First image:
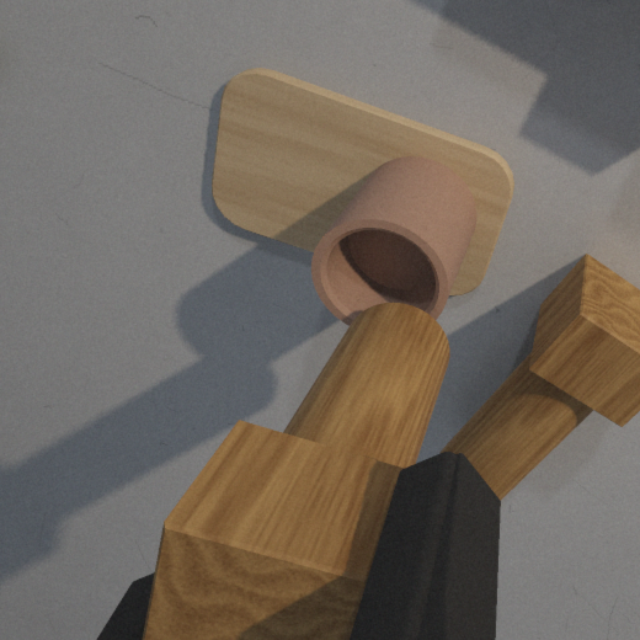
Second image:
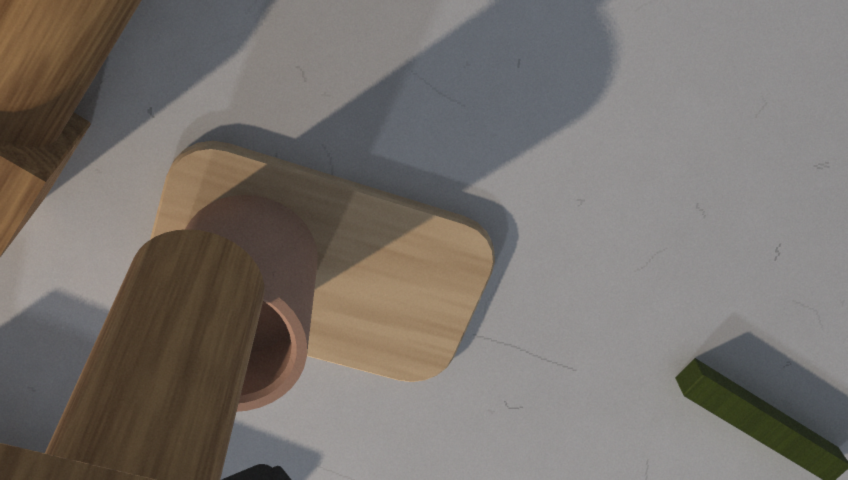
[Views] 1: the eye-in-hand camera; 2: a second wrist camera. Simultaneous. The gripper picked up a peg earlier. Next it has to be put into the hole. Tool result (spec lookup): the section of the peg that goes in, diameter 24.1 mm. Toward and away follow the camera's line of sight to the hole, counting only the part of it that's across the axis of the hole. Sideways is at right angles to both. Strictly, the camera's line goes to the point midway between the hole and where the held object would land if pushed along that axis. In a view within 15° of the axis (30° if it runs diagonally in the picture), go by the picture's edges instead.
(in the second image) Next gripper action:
Swing the peg's rear end 7° toward the viewer, pivoting on its tip. Move the peg 8.2 mm to the right and 14.2 mm away from the viewer. Then slide it straight in.
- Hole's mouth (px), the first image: (379, 281)
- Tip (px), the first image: (397, 349)
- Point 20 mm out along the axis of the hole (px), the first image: (351, 332)
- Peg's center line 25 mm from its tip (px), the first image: (368, 411)
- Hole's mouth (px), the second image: (226, 347)
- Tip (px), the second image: (197, 284)
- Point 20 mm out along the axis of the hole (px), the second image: (209, 413)
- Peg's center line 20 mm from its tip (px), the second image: (171, 359)
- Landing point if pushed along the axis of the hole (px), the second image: (200, 274)
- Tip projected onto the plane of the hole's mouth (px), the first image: (401, 340)
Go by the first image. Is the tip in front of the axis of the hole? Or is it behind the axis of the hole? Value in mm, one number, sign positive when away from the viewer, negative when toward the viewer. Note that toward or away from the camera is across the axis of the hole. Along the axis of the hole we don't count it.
12.7
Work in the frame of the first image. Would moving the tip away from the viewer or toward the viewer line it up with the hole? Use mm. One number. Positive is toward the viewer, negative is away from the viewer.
12.7
